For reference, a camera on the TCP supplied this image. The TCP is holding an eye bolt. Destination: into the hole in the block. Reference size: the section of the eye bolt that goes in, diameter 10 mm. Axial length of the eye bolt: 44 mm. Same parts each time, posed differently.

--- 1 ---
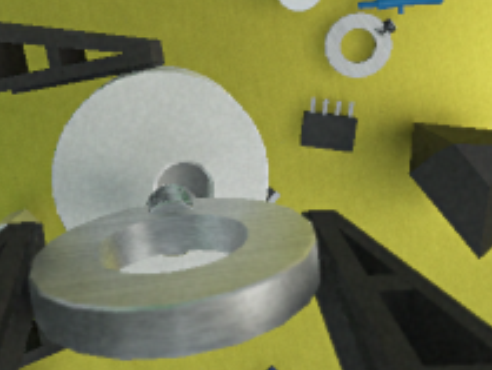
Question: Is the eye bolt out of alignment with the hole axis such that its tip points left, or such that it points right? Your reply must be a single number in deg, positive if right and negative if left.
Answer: -0.1
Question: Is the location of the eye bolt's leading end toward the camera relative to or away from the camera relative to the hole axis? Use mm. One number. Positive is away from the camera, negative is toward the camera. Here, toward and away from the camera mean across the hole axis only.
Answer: 1.5

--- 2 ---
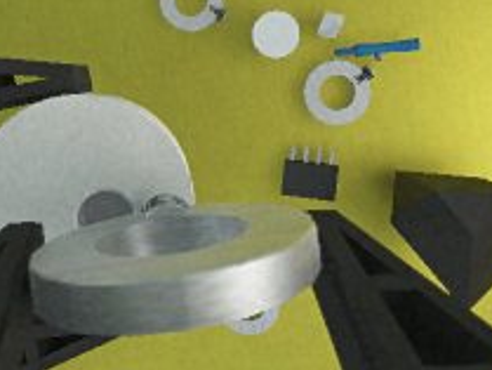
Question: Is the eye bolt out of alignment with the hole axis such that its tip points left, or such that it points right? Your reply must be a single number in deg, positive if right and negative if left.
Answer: -2.9
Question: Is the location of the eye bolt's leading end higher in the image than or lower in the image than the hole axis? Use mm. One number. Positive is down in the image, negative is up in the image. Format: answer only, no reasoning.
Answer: -0.2

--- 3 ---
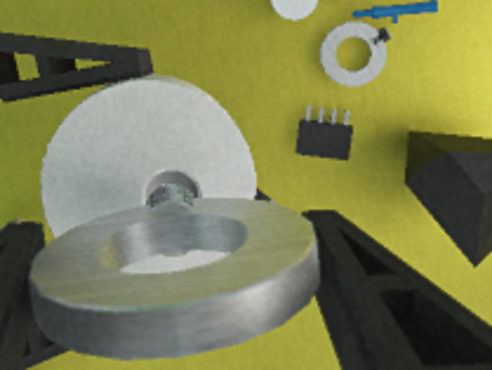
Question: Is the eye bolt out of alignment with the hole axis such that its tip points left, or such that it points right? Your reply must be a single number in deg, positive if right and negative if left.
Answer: 0.0
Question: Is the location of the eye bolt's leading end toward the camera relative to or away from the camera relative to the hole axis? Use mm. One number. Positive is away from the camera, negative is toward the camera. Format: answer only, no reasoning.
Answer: 0.0

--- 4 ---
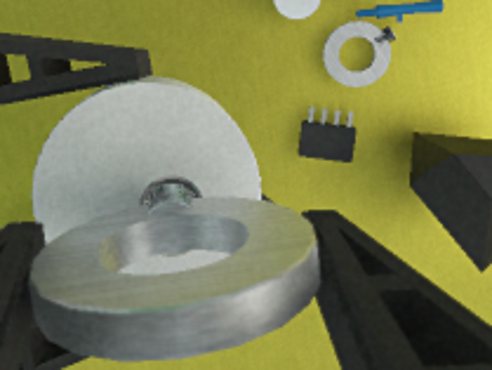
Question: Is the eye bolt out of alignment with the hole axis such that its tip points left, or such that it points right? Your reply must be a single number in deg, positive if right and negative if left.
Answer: -0.2
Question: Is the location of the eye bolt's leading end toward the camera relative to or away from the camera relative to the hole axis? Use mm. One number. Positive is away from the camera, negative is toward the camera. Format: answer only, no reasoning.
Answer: 0.0

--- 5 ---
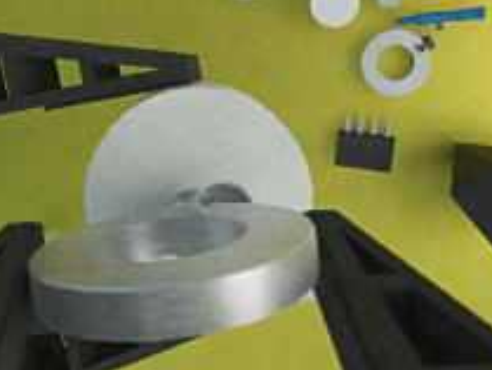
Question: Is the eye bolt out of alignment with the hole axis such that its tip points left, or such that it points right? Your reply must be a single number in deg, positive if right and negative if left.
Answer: 7.6

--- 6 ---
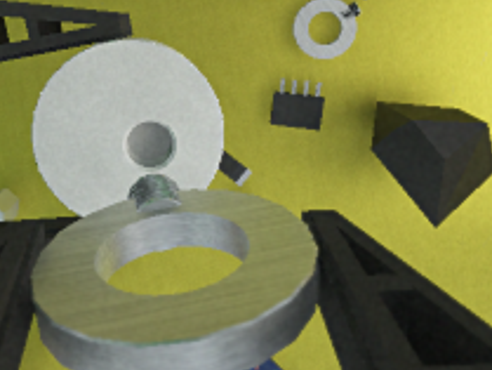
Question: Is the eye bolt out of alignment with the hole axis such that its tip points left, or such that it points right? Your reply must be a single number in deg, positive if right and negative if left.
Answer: -6.1
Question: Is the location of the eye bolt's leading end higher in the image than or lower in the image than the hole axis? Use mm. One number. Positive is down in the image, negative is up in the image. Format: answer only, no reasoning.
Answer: 4.4

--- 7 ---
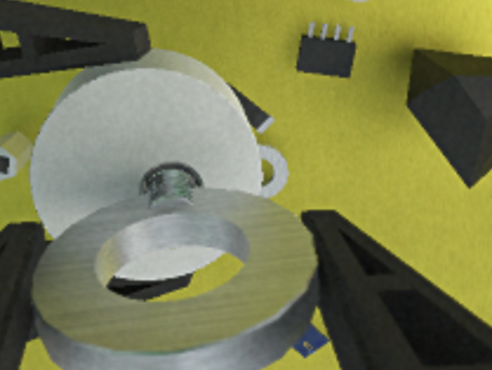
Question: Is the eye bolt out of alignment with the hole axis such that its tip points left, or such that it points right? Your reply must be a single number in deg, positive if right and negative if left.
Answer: 0.0
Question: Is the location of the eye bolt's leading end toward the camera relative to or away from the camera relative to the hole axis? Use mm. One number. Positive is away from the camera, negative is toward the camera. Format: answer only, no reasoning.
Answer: 0.1

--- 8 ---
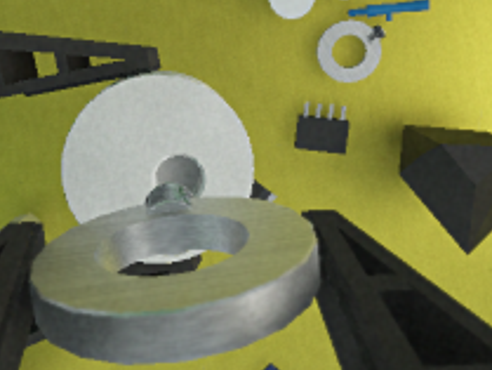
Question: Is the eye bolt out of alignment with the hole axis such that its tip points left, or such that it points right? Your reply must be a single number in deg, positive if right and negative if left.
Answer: -1.0
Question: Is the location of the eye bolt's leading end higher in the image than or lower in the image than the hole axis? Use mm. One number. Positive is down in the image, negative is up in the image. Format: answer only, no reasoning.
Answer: -0.2
